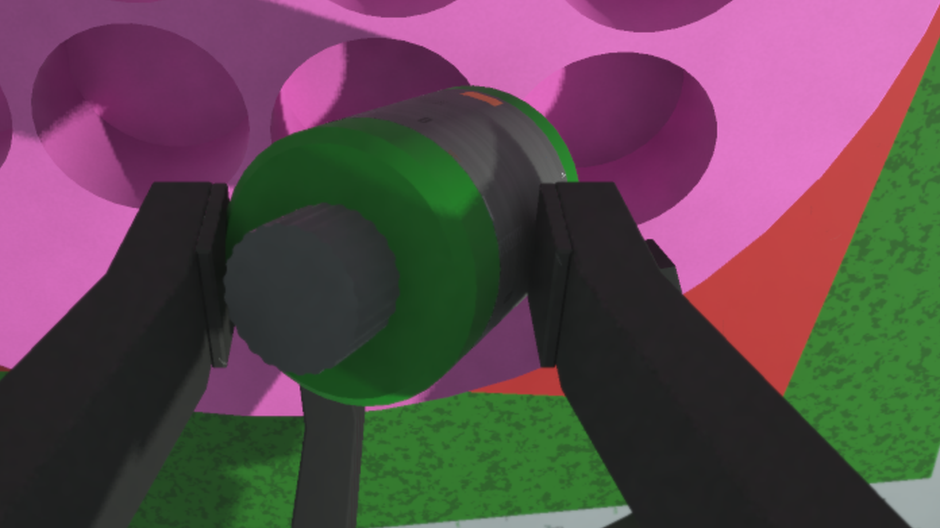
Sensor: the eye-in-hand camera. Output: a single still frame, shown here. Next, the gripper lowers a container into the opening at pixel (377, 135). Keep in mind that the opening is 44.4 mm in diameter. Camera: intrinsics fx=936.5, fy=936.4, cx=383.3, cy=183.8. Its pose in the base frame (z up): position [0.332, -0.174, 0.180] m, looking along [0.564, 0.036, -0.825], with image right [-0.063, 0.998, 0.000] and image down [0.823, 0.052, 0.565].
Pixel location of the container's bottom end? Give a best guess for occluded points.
[477, 191]
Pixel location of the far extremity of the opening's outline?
[385, 220]
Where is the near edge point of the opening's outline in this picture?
[367, 38]
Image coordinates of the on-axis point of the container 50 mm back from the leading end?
[354, 262]
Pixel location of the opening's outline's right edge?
[484, 127]
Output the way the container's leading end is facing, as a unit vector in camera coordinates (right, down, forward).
[0.45, -0.20, 0.87]
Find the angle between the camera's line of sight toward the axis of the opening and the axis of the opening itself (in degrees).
31 deg
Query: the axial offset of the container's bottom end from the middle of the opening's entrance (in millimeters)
16.5 mm
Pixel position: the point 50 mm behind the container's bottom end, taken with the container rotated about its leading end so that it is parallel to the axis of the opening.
[504, 381]
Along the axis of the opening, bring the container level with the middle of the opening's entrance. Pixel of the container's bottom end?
[470, 146]
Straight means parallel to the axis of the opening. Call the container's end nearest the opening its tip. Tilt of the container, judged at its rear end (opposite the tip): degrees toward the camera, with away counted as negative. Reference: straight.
23°
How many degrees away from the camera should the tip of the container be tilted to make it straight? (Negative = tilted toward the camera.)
-23°
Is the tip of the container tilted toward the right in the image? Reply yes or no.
yes
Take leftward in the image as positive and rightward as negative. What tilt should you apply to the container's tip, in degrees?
25°
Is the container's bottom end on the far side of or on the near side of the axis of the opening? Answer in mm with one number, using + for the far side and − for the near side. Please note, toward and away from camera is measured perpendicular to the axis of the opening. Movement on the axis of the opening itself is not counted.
4.3
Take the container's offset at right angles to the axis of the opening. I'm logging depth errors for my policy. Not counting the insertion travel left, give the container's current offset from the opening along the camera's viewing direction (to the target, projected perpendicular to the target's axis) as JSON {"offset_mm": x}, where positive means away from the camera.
{"offset_mm": 4.3}
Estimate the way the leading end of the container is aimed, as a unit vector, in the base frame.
[0.30, 0.47, -0.83]
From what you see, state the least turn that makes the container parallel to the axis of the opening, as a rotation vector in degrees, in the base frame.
[-28, 18, 0]
